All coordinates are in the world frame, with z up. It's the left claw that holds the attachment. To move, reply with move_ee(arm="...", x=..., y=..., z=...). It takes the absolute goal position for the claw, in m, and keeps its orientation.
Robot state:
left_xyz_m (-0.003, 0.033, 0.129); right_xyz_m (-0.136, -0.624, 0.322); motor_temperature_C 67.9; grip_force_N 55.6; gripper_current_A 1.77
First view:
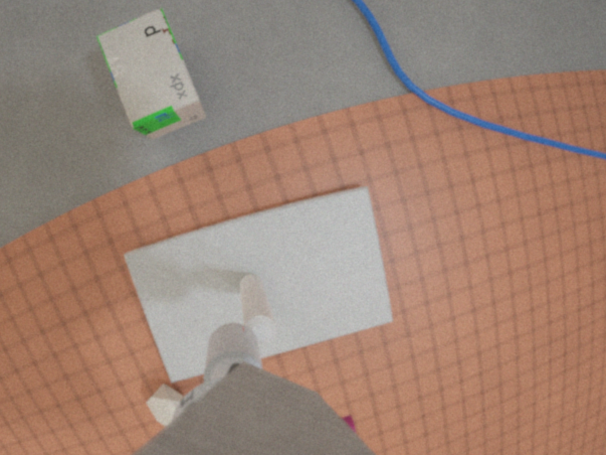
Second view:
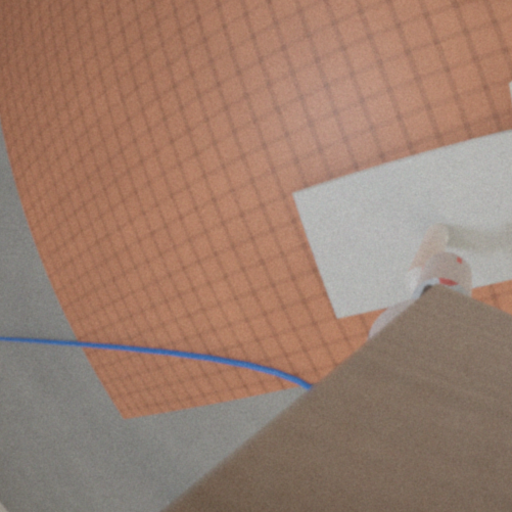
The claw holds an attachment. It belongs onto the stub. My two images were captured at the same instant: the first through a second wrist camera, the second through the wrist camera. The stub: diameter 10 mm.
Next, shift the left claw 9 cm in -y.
move_ee(arm="left", x=-0.003, y=-0.057, z=0.129)
